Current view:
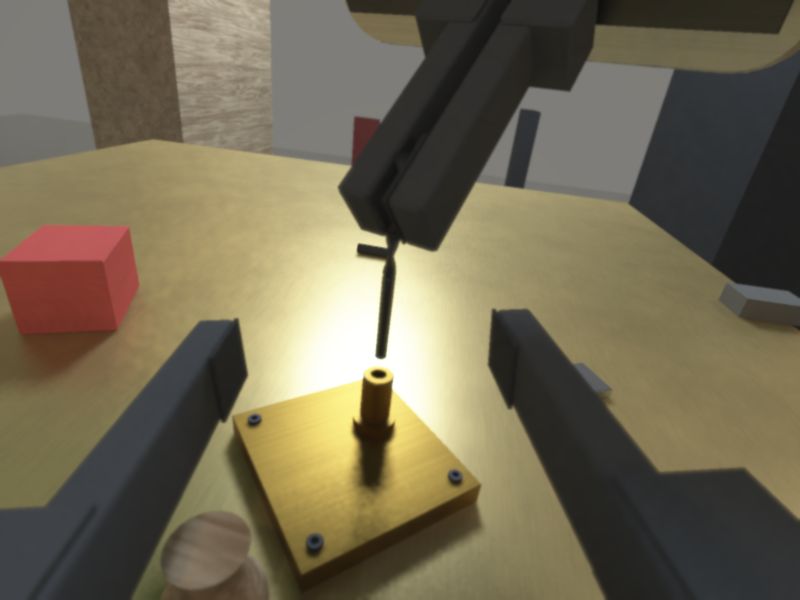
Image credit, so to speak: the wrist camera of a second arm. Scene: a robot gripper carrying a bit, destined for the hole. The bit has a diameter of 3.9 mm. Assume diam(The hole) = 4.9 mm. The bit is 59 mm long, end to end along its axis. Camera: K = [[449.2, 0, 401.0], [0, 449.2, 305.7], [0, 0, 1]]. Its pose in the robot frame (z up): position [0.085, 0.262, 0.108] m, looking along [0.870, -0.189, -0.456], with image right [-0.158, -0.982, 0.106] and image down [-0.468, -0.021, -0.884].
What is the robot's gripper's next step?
It's lined up and straight, so push it straight in.

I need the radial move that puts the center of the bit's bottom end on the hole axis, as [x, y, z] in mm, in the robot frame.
[0.2, 0.0, 0.0]

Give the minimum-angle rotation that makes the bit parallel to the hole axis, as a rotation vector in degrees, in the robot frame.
[0, 0, 0]

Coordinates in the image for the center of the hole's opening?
(378, 373)

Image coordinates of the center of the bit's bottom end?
(380, 357)

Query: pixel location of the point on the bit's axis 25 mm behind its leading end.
(388, 281)

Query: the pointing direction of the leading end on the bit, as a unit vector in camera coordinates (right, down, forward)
[-0.11, 0.88, 0.46]

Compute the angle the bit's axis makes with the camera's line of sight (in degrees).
56.1

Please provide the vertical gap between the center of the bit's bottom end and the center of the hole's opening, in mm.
6.3

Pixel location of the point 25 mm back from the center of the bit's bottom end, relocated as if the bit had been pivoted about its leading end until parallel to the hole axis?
(388, 281)

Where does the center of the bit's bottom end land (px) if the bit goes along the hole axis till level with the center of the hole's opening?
(378, 374)
